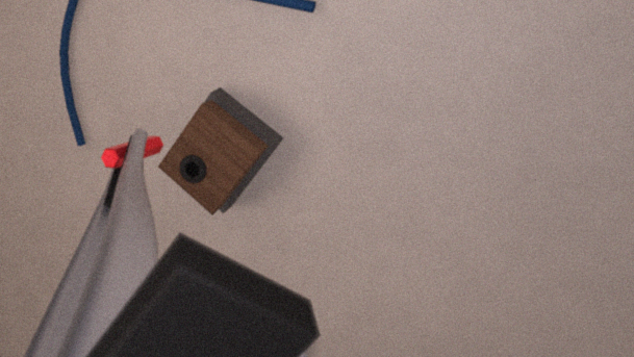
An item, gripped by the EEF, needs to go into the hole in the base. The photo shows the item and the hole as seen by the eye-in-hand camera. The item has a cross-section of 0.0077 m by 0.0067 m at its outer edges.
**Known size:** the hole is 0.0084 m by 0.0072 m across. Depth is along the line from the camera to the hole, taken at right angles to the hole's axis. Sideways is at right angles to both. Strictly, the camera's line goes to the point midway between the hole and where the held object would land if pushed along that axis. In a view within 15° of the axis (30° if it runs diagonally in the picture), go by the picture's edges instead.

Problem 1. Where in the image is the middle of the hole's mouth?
[192, 169]
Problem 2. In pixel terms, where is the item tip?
[156, 144]
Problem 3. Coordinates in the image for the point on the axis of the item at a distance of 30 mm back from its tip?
[111, 157]
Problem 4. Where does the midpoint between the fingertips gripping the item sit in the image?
[130, 147]
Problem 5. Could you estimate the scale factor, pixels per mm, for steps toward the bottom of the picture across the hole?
2.1
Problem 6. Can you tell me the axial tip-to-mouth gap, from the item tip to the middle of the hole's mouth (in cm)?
4.29 cm
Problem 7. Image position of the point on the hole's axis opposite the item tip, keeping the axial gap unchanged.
[150, 195]
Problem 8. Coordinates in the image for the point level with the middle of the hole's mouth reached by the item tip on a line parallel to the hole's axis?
[197, 126]
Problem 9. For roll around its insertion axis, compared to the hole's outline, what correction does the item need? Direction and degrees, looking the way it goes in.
Counterclockwise 23°
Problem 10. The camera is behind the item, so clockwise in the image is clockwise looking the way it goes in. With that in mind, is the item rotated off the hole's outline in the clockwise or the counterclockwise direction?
It's rotated off in the clockwise direction.
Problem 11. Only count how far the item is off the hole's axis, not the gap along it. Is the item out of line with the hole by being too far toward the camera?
Yes
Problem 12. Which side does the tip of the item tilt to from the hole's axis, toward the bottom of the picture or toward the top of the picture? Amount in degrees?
down, 4°
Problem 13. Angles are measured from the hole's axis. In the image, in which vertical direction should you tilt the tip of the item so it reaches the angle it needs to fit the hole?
Up
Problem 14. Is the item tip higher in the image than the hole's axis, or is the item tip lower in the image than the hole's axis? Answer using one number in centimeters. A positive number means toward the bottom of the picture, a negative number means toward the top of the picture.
-1.74
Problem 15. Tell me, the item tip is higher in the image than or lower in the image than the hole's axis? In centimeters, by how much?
higher, 1.74 cm
